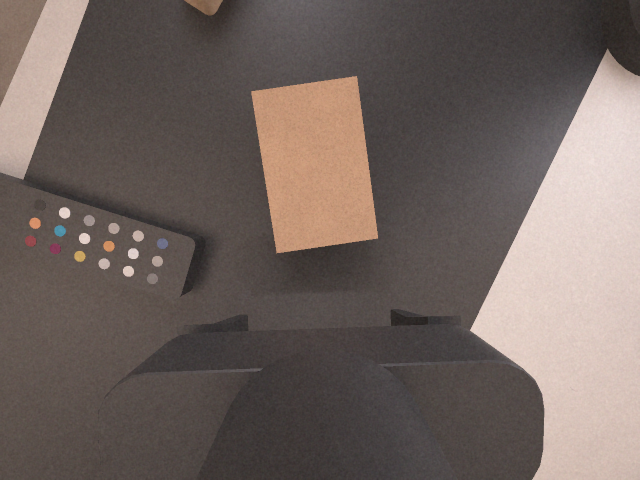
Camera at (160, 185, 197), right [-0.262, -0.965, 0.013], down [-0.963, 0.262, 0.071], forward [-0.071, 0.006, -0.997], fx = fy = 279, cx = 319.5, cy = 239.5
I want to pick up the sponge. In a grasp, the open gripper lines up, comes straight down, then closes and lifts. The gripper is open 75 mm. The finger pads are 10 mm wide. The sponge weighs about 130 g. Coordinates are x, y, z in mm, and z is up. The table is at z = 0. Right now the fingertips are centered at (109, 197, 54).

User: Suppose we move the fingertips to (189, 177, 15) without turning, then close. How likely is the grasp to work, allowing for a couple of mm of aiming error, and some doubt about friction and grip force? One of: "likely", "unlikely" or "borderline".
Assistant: likely

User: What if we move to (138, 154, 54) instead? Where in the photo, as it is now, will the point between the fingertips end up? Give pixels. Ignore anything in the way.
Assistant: (385, 244)

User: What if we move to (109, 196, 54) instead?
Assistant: (322, 320)

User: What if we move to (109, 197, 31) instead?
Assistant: (319, 307)

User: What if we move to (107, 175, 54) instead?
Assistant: (361, 312)

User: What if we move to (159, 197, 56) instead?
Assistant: (293, 228)

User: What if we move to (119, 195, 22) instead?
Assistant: (318, 287)

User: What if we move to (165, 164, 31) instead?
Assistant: (348, 202)
